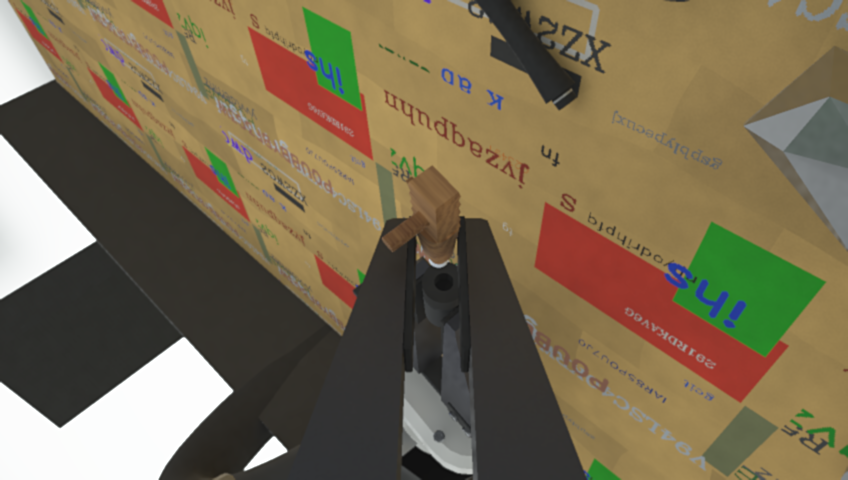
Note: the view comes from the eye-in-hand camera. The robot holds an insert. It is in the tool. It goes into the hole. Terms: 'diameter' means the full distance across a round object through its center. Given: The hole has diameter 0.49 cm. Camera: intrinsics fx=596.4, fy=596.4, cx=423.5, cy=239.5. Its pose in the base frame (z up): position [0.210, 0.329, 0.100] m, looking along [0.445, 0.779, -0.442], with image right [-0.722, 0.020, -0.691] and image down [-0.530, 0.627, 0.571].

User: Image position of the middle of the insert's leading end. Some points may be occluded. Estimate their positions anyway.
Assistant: (438, 258)
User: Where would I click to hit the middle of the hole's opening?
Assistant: (443, 281)
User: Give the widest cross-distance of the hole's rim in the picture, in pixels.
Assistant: 19 px
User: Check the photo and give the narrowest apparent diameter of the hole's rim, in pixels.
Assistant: 18 px
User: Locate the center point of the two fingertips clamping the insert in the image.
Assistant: (436, 229)
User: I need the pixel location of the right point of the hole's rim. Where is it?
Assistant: (453, 281)
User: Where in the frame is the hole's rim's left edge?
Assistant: (434, 282)
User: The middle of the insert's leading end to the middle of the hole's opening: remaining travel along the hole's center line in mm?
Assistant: 13 mm
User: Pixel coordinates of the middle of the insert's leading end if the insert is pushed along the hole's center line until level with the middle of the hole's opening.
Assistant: (439, 278)
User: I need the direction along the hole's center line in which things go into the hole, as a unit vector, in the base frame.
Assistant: [0.16, 0.97, -0.19]
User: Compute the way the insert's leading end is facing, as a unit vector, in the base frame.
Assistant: [0.14, 0.97, -0.19]
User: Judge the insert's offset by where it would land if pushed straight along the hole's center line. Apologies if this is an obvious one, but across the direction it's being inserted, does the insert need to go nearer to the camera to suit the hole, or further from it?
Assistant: nearer
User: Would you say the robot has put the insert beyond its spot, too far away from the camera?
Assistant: Yes
